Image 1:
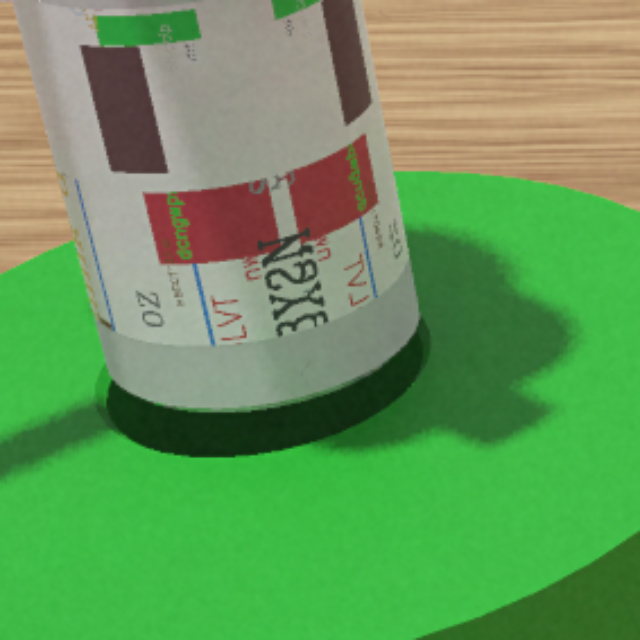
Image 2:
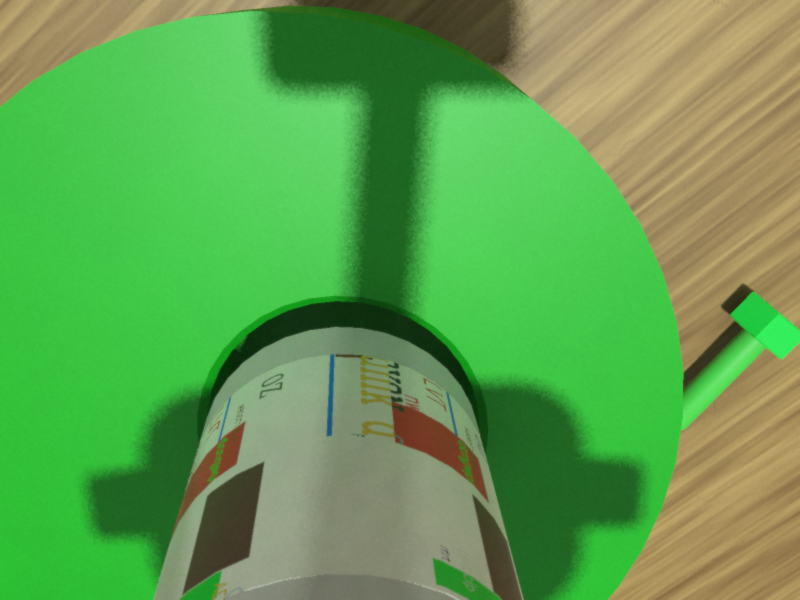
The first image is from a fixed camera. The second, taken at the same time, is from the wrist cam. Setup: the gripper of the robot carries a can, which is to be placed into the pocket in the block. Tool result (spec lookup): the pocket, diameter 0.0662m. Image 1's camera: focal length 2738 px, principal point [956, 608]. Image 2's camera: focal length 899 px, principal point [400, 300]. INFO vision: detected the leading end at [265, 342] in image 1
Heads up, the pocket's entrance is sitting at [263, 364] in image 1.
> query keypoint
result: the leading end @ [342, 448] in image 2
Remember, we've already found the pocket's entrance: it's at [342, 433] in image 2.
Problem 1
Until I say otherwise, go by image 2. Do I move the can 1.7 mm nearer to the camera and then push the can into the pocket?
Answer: Not yet. Swing the can's rear end 4° to the left and 2° nearer to the camera, pivoting on its leading end. Then make that move, and guide it straight in.
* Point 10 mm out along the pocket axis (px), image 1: [253, 323]
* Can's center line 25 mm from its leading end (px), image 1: [241, 234]
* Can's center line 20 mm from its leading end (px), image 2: [341, 497]
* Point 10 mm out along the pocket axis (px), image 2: [340, 453]
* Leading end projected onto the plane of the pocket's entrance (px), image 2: [343, 439]
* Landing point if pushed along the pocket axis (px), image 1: [270, 361]
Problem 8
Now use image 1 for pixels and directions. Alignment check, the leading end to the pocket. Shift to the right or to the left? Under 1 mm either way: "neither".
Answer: Left
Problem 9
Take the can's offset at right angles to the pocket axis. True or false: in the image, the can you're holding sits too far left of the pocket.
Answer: False
